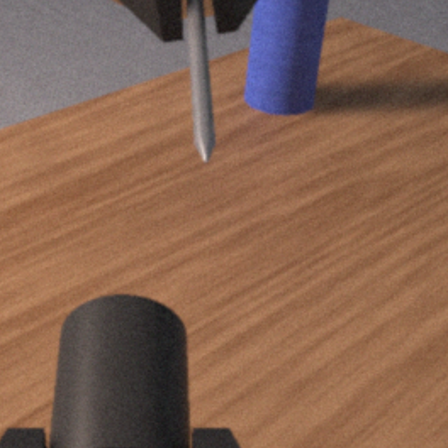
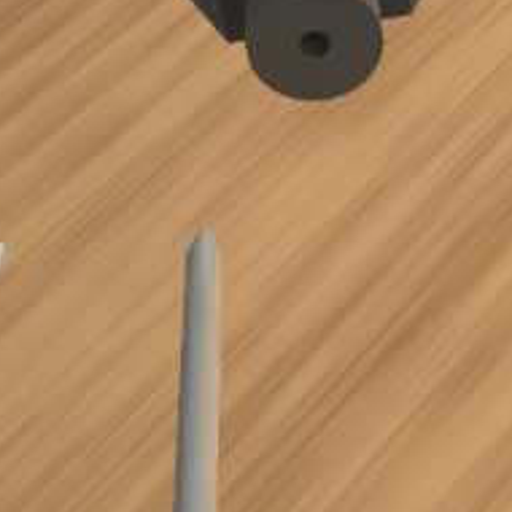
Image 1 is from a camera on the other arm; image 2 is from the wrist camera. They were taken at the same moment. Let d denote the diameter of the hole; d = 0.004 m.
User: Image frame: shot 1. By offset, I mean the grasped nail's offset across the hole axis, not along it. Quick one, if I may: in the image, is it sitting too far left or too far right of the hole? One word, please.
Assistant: right

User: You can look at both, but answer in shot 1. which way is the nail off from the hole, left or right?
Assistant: right

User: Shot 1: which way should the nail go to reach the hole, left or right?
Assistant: left

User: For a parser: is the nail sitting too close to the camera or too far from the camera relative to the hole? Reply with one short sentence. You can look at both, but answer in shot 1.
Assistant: It is too close to the camera.

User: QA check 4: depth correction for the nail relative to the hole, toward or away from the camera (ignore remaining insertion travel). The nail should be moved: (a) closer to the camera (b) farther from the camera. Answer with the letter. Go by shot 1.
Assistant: b

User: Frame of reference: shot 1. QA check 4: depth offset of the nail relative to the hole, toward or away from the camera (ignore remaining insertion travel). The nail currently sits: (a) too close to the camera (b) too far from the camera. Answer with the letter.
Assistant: a
